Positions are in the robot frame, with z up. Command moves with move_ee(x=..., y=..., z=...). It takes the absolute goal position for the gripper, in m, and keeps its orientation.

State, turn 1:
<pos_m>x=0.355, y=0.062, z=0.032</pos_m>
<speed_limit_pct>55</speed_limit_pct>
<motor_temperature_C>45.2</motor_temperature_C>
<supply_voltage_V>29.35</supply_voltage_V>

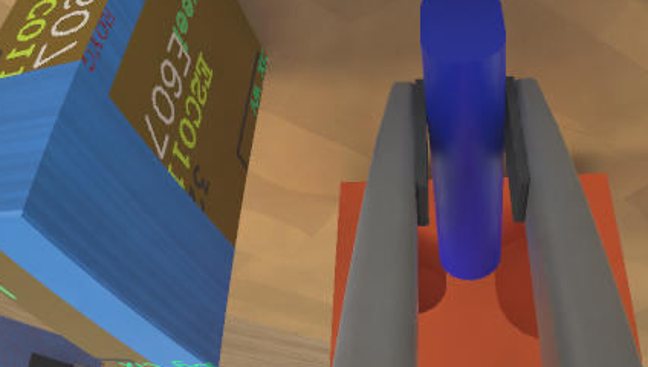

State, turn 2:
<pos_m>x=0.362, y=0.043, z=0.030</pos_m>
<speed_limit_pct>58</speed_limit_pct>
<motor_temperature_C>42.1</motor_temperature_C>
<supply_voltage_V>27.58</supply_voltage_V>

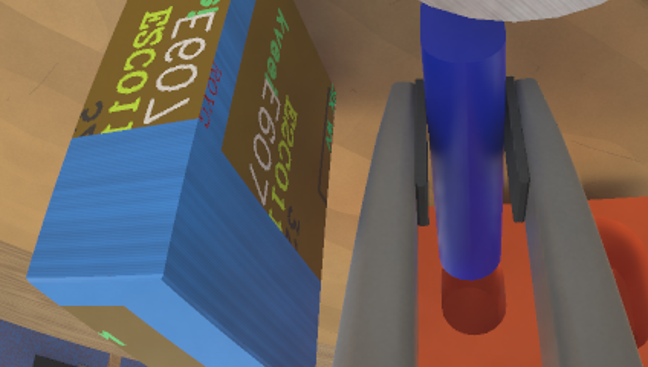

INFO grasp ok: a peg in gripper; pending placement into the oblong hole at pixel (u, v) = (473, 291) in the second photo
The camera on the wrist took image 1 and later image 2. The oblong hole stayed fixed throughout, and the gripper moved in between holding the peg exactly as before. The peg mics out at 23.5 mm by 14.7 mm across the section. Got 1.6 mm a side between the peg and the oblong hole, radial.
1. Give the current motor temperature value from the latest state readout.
42.1 C
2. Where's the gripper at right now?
x=0.362, y=0.043, z=0.030
